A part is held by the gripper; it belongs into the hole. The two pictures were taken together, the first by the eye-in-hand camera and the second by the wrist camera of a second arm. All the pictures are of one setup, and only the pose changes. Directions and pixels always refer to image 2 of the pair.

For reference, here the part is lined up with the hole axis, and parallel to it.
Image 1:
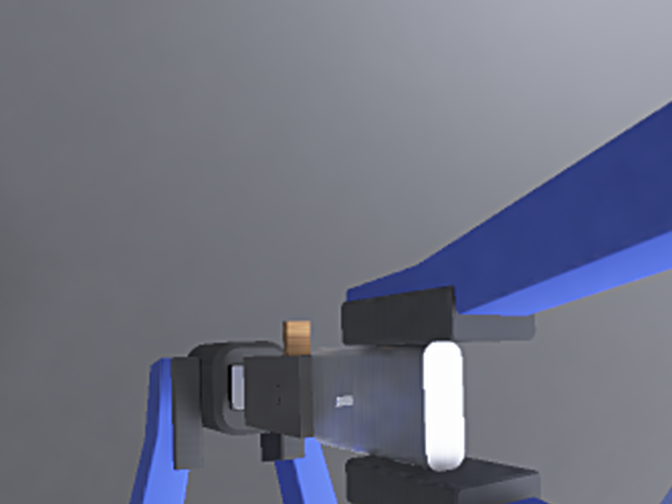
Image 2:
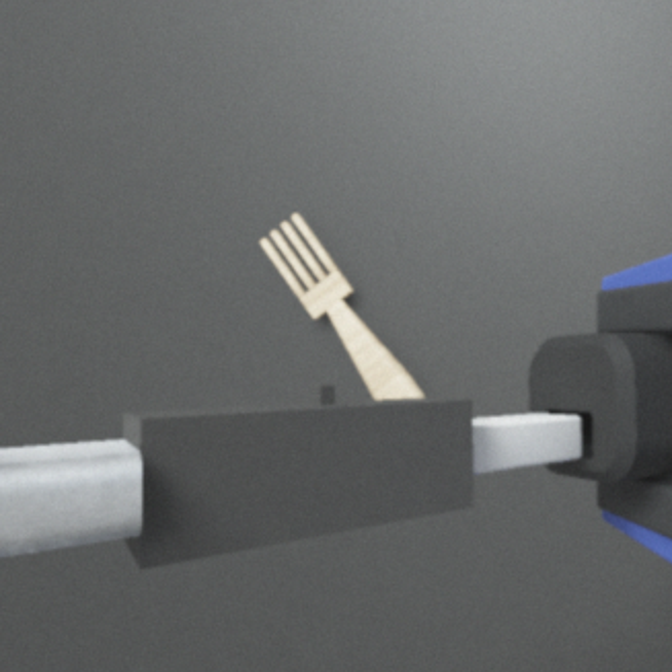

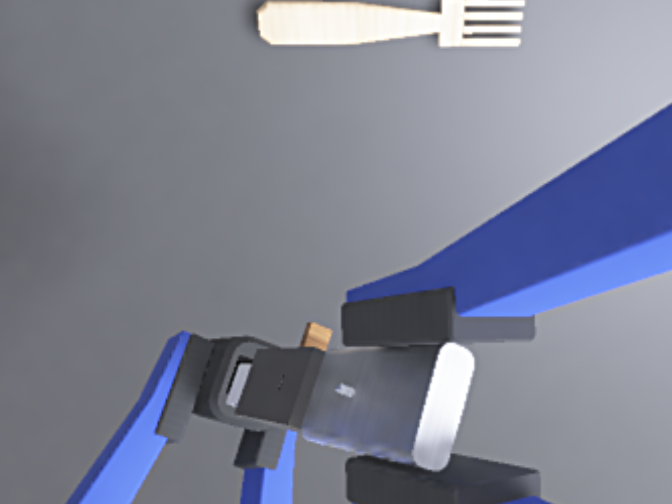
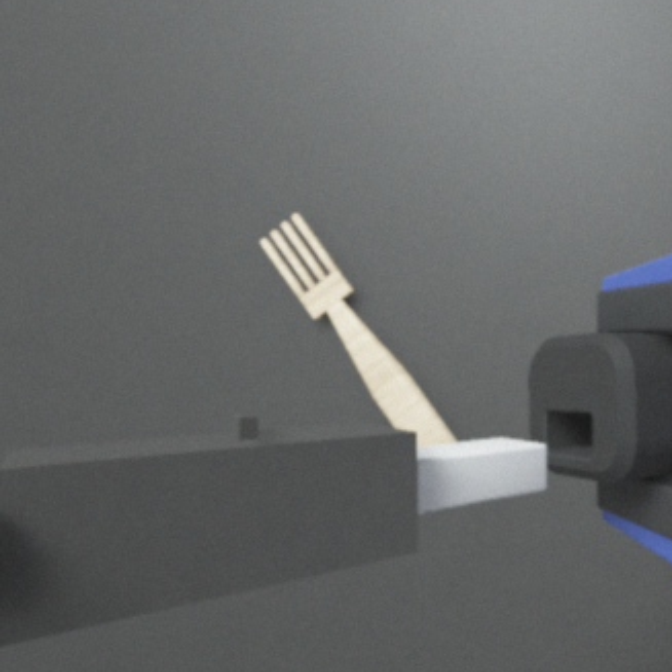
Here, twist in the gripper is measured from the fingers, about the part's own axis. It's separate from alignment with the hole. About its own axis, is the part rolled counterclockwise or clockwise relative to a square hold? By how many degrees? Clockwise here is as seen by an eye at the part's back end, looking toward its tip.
clockwise, 22°

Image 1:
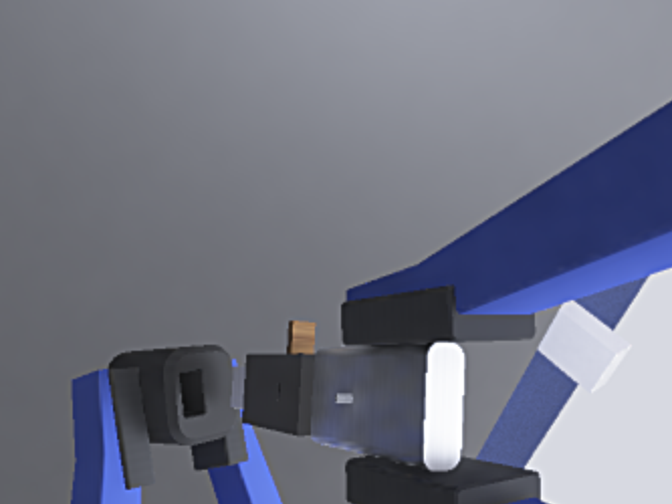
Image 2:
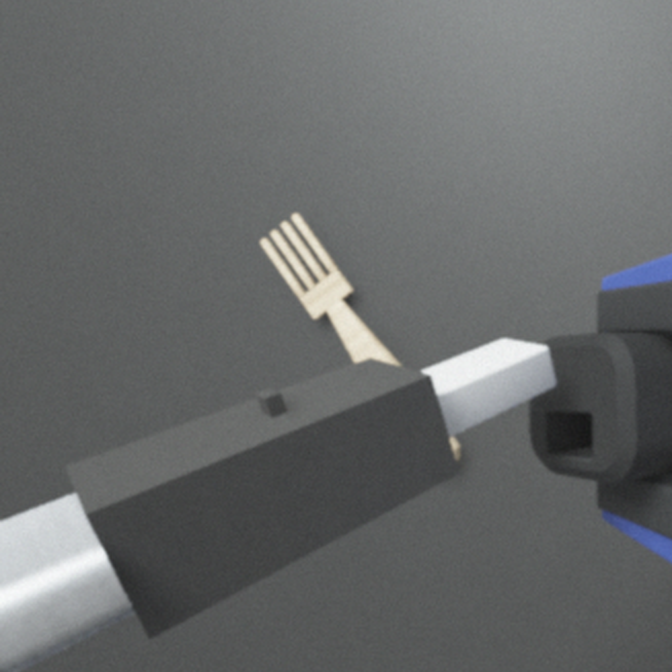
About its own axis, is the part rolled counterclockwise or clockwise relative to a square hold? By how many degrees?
clockwise, 5°

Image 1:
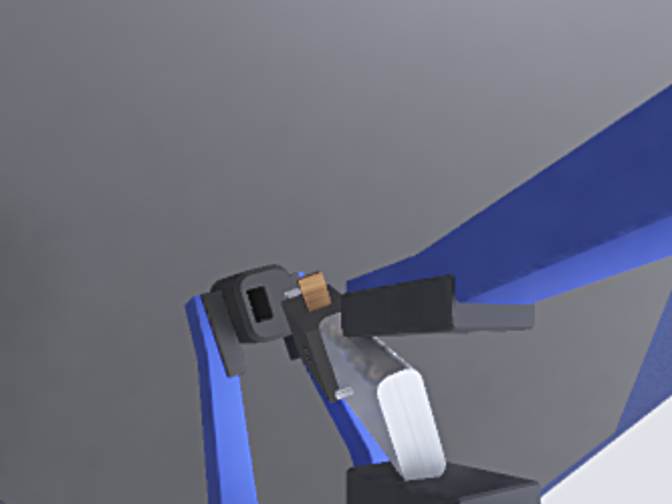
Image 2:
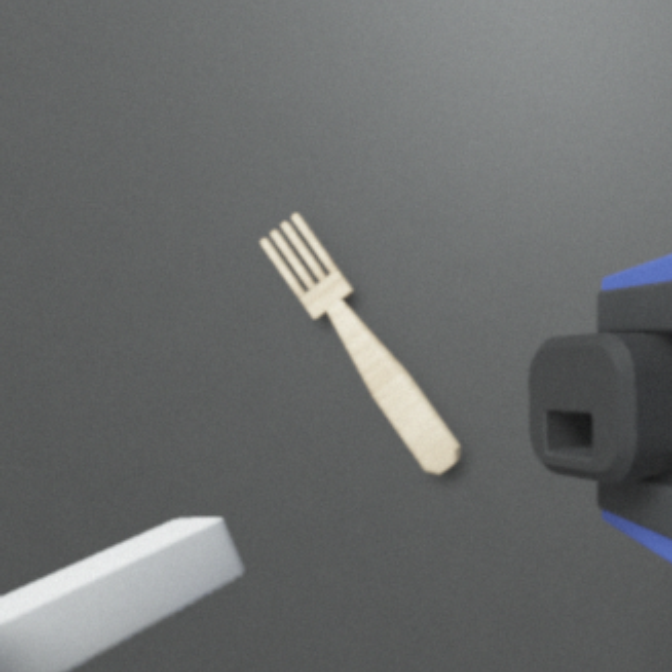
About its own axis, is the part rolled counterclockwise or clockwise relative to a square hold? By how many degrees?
counterclockwise, 20°

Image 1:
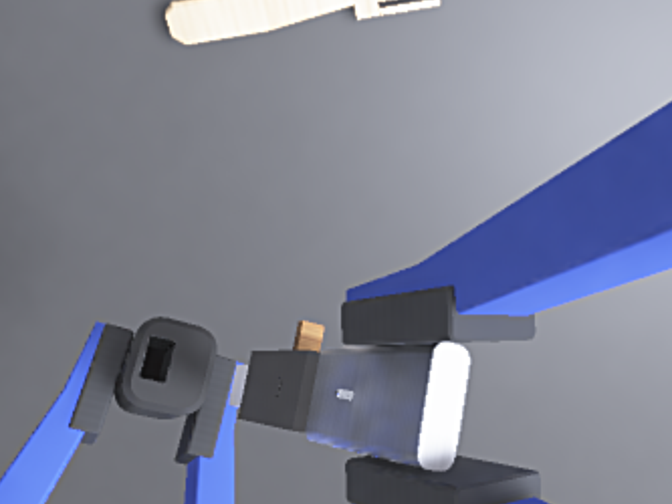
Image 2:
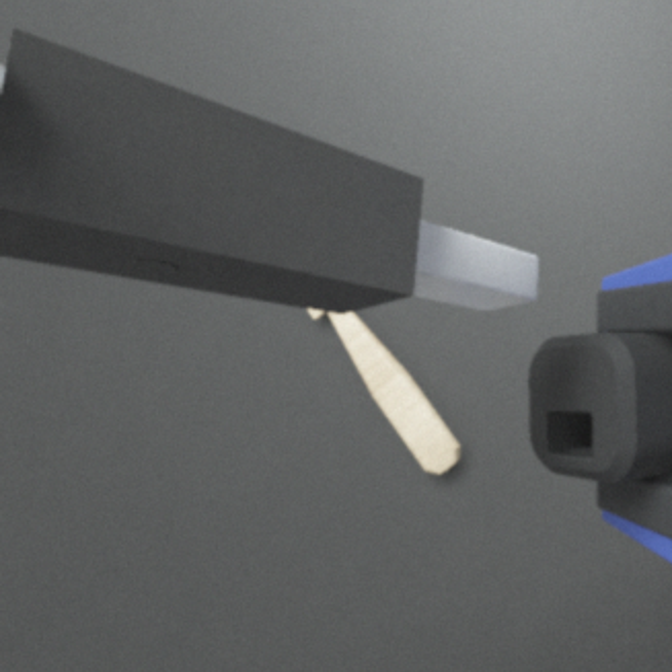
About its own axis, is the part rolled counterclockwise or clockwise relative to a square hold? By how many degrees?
clockwise, 14°

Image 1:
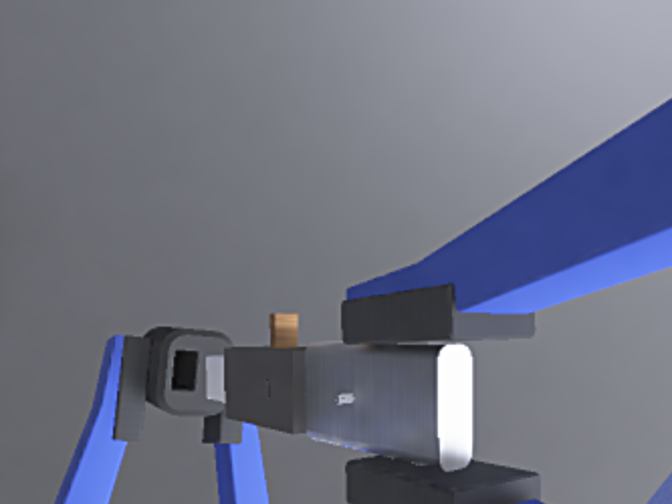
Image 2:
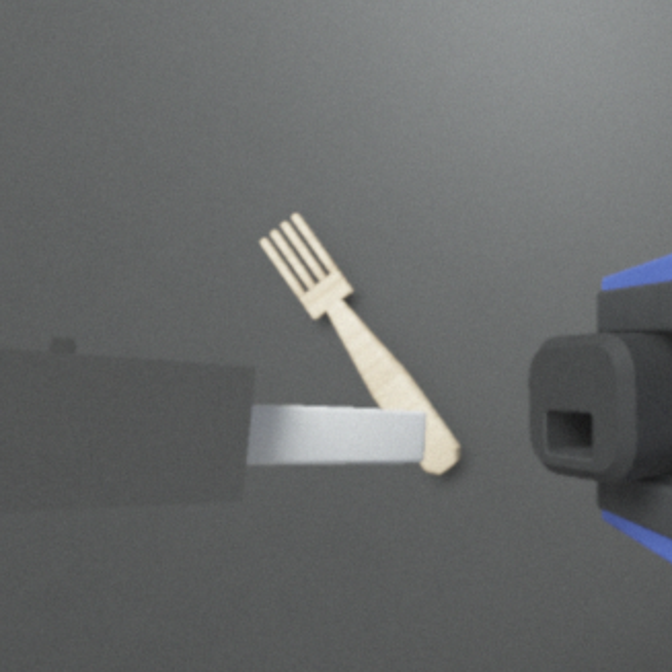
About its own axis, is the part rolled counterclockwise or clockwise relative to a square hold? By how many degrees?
0°
